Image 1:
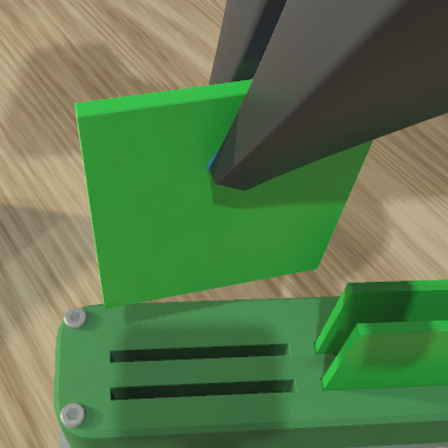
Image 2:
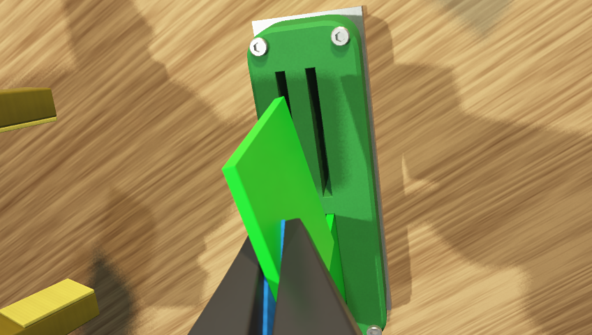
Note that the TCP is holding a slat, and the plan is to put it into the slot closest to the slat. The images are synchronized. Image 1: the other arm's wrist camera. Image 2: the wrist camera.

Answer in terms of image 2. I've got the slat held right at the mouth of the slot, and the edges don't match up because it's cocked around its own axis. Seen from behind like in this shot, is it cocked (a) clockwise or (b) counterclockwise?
b

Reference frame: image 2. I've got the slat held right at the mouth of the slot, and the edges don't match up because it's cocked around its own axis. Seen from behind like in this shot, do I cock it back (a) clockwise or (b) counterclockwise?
a
